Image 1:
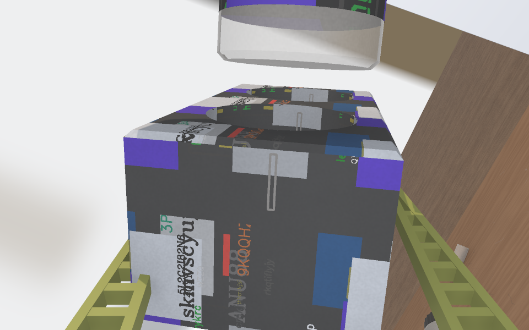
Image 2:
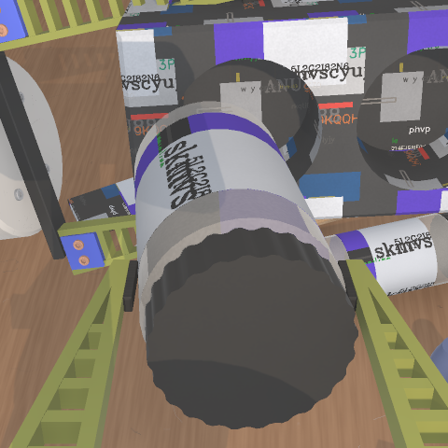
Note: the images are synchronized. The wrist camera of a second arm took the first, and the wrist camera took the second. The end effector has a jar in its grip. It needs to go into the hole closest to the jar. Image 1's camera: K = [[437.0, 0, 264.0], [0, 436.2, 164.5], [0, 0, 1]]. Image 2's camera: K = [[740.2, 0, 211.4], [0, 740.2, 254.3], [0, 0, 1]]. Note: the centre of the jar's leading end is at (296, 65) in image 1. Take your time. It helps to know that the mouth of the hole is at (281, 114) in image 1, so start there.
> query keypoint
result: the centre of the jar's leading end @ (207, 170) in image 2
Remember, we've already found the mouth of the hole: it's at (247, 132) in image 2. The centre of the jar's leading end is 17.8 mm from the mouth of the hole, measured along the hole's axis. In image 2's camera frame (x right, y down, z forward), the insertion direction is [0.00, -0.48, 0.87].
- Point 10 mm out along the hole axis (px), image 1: (282, 85)
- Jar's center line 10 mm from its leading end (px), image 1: (299, 30)
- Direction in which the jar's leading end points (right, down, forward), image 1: [-0.07, 0.98, 0.18]
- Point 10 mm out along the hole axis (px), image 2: (248, 142)
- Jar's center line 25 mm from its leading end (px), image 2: (215, 202)
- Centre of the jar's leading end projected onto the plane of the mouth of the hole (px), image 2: (207, 150)
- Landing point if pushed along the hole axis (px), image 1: (293, 123)

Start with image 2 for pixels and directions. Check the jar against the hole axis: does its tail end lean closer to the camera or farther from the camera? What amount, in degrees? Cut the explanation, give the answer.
0.4 degrees farther

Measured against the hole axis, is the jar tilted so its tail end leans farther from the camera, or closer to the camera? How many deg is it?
0.4 degrees farther

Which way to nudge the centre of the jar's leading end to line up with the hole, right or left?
Right

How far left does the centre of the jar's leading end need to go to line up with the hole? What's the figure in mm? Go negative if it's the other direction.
-14

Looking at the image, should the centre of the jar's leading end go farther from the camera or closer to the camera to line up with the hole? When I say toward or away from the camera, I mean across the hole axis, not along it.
Closer

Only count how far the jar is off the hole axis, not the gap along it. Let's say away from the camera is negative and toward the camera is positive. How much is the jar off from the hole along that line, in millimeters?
-6 mm

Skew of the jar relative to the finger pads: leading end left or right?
Left
